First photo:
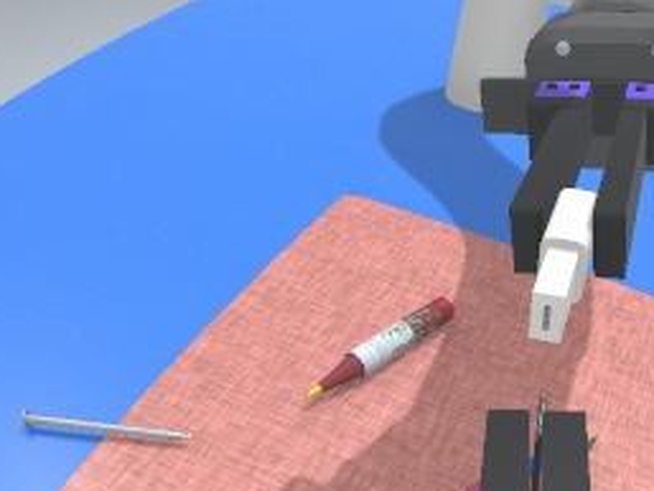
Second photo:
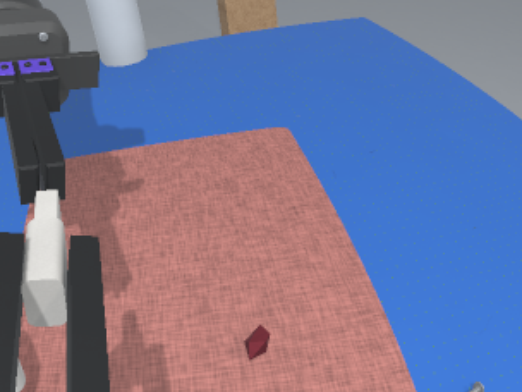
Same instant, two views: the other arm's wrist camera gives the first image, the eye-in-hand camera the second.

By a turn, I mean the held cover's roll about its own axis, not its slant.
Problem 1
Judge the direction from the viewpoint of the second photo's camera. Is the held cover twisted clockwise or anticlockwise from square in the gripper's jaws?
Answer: anticlockwise
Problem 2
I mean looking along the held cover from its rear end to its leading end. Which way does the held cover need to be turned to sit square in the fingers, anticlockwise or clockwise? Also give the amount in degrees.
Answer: clockwise, 8 degrees
